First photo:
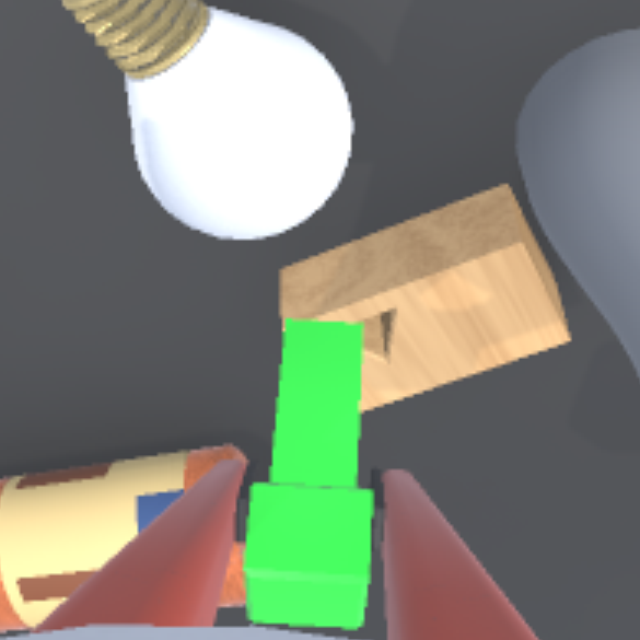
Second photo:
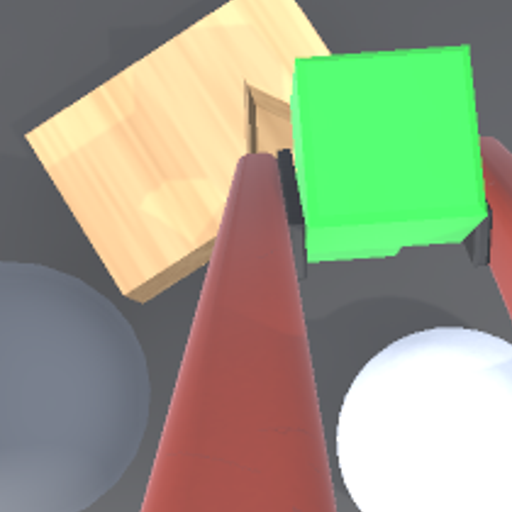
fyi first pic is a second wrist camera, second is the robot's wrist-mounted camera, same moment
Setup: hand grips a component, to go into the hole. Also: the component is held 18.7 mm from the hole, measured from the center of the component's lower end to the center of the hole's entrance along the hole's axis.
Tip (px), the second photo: (347, 233)
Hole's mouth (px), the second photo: (275, 125)
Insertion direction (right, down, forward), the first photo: [-0.07, -0.76, 0.65]
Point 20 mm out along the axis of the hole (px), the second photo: (265, 94)
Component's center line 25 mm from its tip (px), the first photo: (315, 453)
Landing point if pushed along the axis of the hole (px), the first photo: (319, 260)
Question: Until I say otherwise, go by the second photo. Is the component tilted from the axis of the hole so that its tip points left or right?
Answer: Left
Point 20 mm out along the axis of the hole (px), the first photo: (375, 414)
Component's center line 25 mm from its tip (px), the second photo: (364, 194)
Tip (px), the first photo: (324, 335)
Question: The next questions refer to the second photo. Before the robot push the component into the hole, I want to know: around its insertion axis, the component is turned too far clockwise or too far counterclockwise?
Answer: Too far clockwise
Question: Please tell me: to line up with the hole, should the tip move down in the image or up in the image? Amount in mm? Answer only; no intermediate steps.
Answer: 21.3 mm up
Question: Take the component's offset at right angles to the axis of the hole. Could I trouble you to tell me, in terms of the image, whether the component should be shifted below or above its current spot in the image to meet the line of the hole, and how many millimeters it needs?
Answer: Above, 21.3 mm
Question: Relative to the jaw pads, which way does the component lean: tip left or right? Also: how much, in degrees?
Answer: 0°
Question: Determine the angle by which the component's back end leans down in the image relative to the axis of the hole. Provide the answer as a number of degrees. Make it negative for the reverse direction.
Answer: -3
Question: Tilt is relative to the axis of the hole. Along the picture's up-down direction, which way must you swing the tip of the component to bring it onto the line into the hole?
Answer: Upward
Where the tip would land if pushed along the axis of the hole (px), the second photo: (348, 249)
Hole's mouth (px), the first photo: (367, 336)
